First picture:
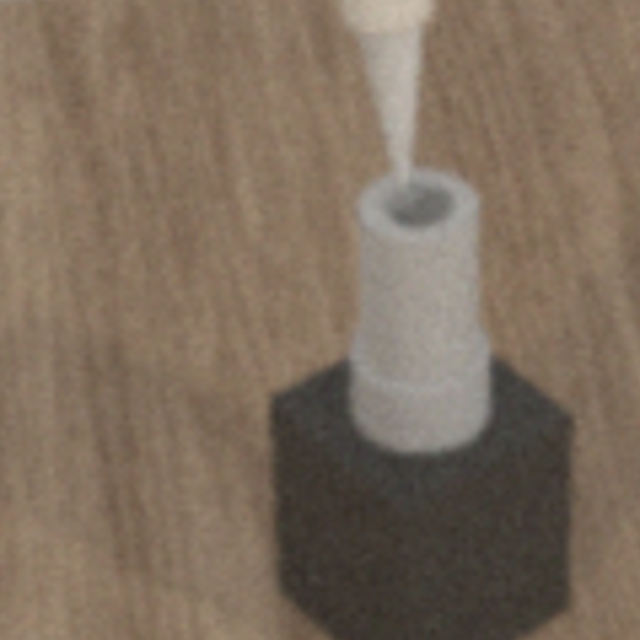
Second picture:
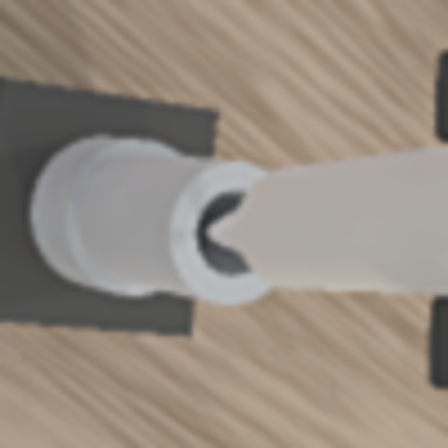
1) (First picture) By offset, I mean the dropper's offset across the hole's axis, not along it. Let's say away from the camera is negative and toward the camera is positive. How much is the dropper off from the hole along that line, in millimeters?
-3.1 mm
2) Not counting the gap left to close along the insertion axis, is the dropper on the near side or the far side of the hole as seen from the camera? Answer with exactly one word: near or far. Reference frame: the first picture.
far
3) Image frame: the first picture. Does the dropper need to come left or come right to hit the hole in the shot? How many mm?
Right, 2.6 mm
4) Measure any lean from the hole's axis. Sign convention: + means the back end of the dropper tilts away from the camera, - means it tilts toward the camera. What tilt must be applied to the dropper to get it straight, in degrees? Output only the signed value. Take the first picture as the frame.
-11
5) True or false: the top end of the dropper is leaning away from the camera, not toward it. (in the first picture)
True
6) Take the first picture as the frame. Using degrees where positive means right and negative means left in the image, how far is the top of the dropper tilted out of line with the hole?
-4°
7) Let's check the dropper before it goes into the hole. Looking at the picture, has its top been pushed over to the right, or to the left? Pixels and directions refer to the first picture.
Left
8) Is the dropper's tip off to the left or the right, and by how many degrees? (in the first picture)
The right, 4°
